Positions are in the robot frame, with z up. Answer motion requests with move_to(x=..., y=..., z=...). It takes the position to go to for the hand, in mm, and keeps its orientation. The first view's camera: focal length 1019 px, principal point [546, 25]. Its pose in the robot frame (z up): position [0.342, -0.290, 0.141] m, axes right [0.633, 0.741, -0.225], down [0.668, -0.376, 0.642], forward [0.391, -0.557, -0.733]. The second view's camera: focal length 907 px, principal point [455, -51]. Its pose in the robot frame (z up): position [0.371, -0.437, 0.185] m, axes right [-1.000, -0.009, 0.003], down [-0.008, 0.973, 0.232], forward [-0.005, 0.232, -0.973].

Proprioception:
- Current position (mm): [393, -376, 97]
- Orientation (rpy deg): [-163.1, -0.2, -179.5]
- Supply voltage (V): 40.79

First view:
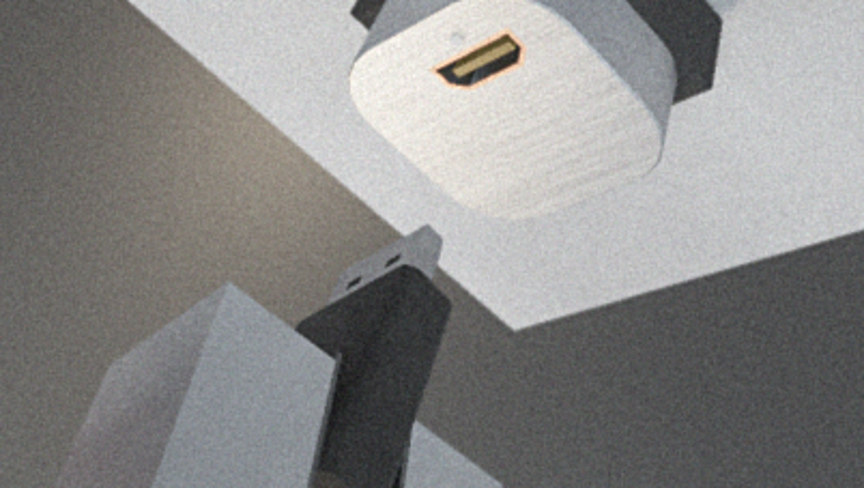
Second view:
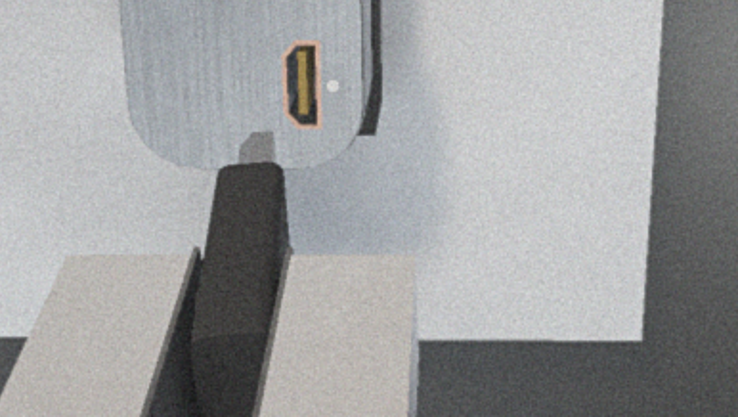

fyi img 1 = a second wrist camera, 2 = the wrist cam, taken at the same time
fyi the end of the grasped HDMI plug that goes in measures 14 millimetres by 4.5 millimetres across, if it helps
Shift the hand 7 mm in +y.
move_to(x=393, y=-369, z=97)
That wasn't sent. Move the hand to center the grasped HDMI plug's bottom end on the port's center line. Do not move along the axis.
move_to(x=393, y=-375, z=97)
